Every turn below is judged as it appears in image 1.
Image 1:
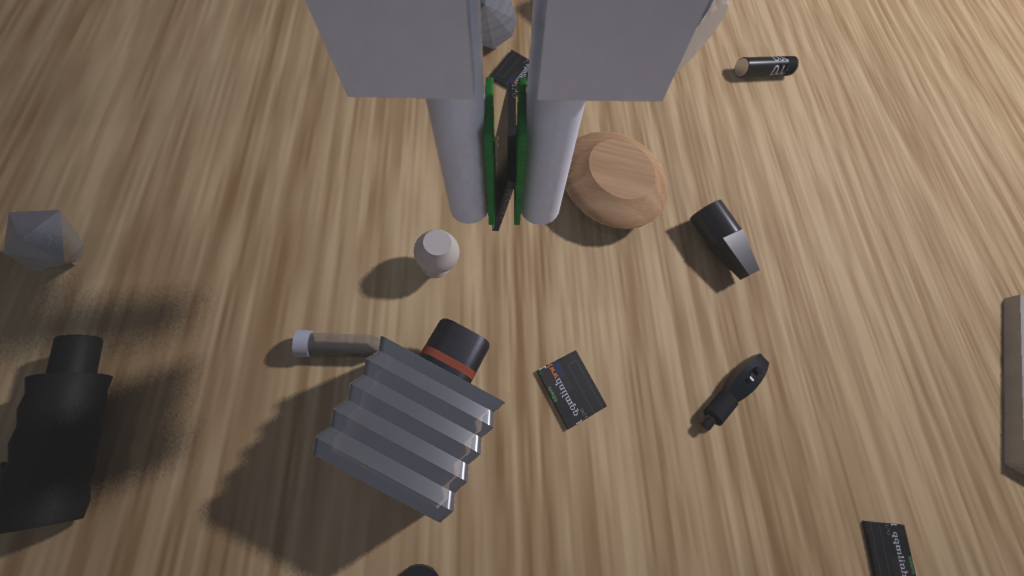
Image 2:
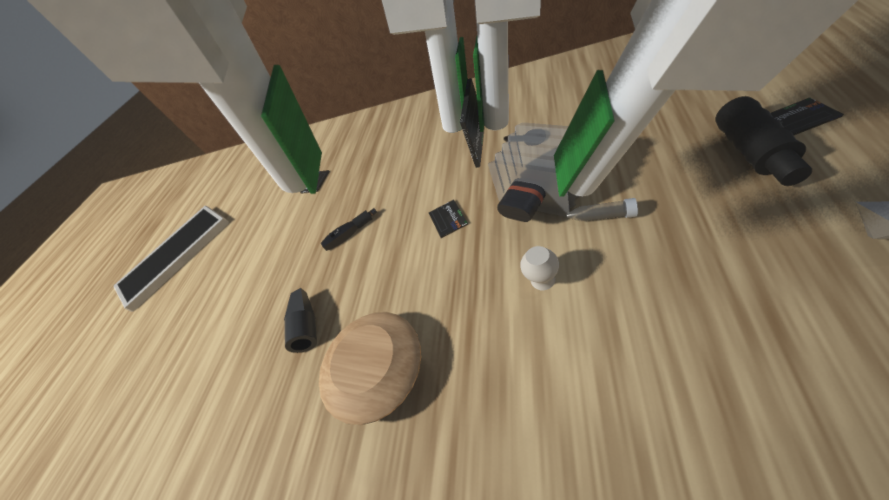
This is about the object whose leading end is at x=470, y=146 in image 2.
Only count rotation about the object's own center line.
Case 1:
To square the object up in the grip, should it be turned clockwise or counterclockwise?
Counterclockwise
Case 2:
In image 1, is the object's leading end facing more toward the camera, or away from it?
Away
